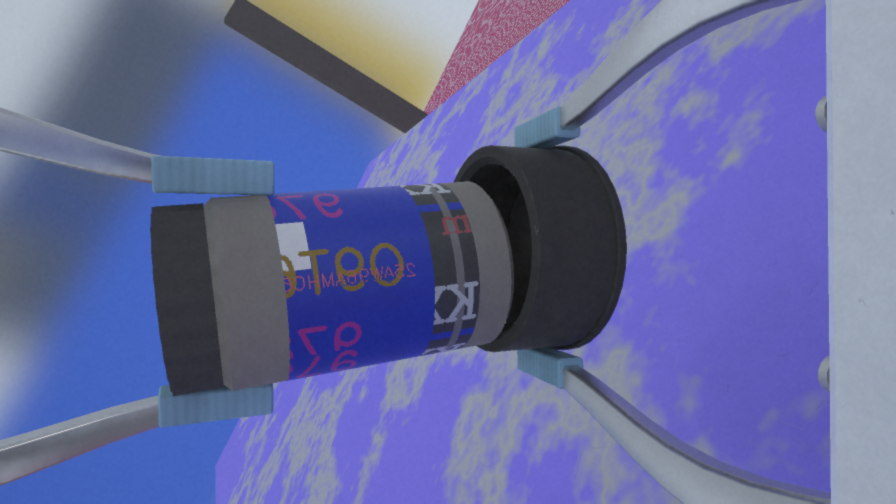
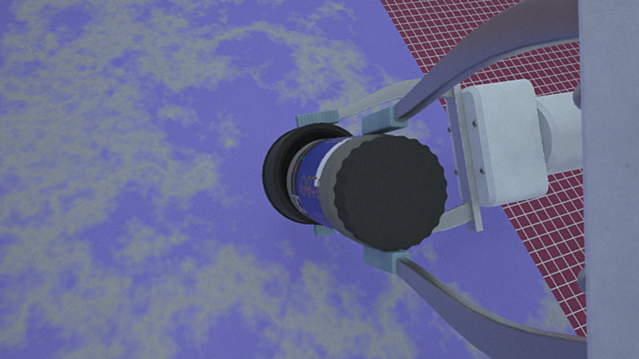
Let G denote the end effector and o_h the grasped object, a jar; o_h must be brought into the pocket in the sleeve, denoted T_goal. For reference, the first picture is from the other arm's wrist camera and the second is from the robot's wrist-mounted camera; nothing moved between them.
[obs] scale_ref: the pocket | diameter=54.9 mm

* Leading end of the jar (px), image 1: (476, 262)
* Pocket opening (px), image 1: (482, 249)
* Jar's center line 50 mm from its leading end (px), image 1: (320, 281)
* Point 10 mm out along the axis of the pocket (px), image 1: (454, 249)
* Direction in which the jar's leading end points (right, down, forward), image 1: [0.92, -0.10, 0.38]
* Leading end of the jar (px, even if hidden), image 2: (325, 180)
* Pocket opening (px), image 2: (323, 173)
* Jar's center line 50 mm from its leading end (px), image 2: (358, 186)
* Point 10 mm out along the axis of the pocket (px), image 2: (329, 173)
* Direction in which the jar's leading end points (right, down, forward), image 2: [-0.31, -0.06, 0.95]
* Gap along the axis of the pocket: 2 mm
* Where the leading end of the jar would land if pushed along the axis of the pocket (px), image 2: (324, 180)
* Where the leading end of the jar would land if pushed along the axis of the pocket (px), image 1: (482, 262)
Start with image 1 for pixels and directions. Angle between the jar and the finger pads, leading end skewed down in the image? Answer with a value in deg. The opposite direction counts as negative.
-5.2
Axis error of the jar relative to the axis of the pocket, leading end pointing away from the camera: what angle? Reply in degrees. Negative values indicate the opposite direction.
-1.1
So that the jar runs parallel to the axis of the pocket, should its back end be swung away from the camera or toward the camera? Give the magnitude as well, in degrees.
Toward, 1.1°
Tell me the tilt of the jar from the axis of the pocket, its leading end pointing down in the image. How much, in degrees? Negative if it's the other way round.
-5.1
